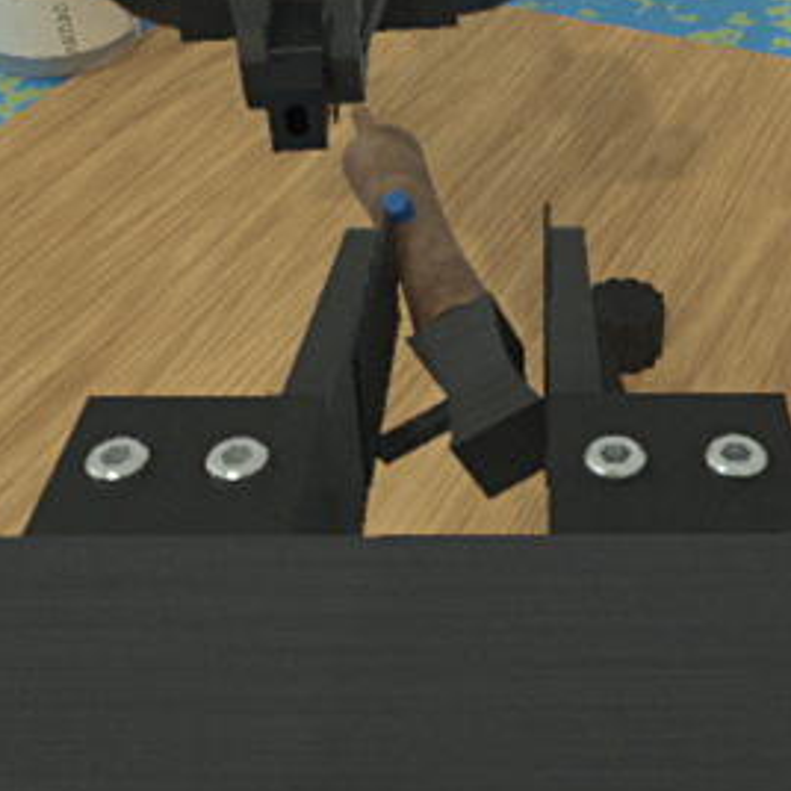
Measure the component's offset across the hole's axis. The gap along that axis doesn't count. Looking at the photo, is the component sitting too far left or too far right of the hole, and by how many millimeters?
Too far right, 7.4 mm
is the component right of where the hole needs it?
yes
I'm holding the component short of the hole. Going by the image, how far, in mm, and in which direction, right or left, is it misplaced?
7.4 mm, right
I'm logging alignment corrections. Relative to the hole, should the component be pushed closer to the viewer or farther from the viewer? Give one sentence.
It should be pushed farther from the viewer.
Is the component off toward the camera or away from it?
toward
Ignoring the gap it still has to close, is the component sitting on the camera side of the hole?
Yes
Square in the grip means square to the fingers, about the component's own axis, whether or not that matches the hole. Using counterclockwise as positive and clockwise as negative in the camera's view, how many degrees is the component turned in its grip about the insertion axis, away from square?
+20°
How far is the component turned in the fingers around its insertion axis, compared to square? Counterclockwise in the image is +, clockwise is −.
20°
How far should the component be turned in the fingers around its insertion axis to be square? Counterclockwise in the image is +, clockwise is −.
-20°
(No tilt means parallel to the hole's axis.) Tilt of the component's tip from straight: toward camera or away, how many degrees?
Toward, 5°
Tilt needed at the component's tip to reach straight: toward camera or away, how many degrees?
Away, 5°
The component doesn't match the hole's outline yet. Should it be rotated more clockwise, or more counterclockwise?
It should be rotated more clockwise.
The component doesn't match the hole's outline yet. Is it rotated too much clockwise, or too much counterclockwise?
It's rotated too much counterclockwise.
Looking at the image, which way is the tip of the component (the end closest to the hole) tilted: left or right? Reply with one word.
left
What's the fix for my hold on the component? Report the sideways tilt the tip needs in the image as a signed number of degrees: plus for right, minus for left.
15°
